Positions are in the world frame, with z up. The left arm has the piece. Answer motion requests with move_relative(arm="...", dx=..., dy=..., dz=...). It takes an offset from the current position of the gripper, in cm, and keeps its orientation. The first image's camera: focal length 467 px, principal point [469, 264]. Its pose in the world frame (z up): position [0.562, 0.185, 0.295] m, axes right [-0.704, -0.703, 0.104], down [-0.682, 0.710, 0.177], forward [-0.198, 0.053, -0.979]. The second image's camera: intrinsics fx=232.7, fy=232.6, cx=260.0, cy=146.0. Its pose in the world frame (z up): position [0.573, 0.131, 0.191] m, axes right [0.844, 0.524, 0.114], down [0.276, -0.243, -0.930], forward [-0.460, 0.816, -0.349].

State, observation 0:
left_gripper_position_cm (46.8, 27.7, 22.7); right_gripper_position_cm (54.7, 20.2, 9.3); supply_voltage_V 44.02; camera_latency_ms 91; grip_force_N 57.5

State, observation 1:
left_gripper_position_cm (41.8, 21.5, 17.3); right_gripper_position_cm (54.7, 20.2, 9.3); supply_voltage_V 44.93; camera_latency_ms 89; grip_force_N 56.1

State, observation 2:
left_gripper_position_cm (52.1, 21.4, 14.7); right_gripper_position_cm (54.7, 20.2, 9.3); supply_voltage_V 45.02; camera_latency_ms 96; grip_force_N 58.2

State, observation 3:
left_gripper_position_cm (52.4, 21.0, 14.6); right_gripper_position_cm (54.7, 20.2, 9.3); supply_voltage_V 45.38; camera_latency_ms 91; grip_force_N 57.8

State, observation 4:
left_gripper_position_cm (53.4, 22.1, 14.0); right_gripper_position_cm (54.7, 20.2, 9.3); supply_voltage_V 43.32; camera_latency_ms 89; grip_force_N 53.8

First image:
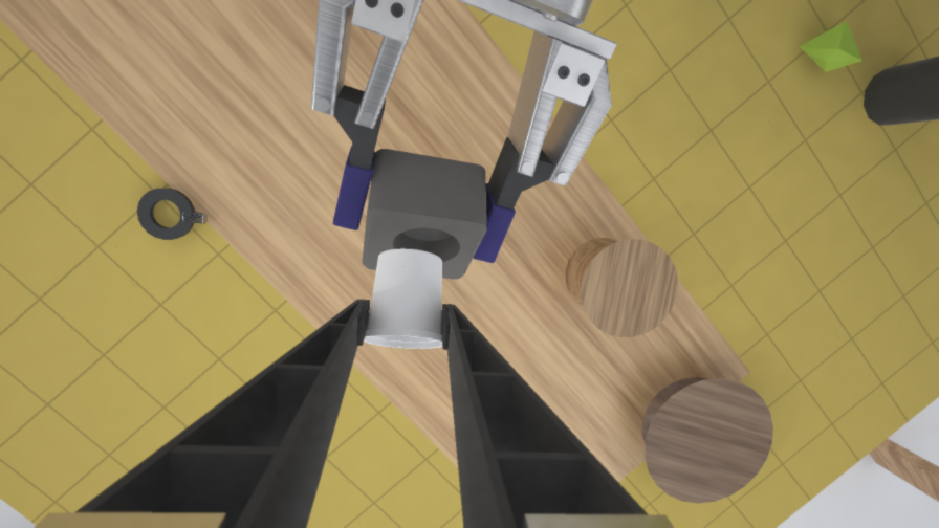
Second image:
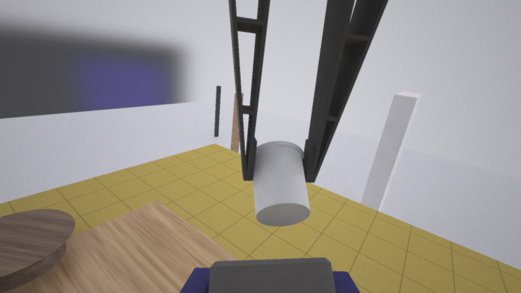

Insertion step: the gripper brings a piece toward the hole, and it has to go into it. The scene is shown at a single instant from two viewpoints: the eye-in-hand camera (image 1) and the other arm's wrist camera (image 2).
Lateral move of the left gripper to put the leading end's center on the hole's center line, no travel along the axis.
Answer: move_relative(arm="left", dx=-1.1, dy=0.4, dz=-1.3)
